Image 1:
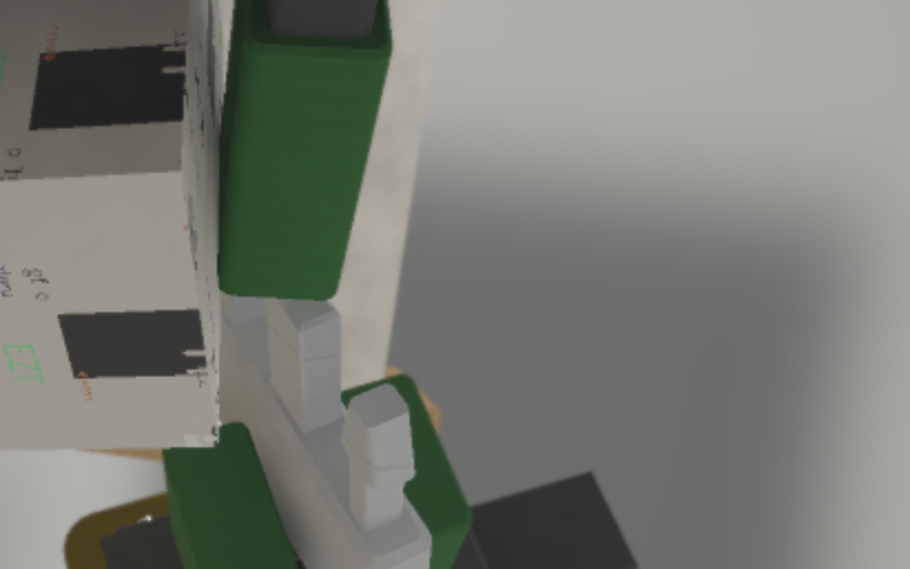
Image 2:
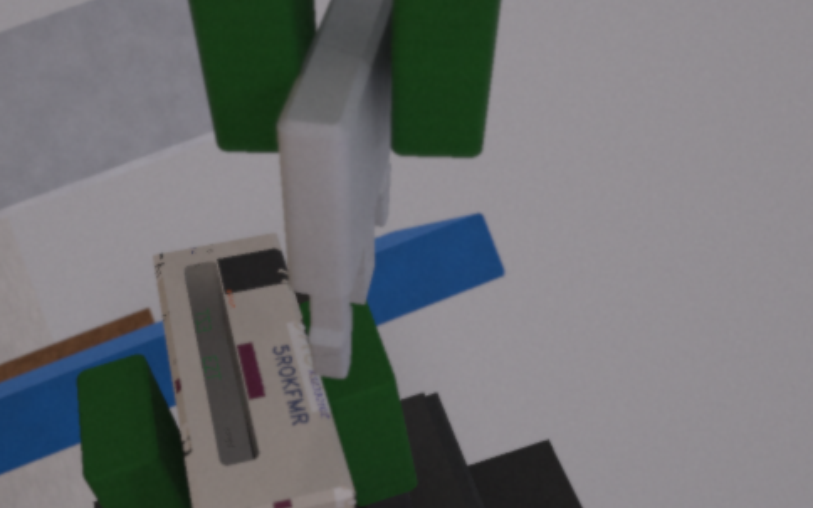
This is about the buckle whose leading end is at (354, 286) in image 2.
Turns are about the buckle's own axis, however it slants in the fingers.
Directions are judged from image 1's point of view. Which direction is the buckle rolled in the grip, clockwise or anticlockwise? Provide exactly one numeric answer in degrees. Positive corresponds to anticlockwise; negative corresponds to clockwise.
8

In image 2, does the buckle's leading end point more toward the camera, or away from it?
away

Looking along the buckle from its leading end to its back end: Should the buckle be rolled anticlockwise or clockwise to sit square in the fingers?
clockwise

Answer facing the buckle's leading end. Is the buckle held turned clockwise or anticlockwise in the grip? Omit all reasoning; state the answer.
anticlockwise

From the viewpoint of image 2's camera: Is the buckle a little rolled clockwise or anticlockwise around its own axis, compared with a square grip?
clockwise
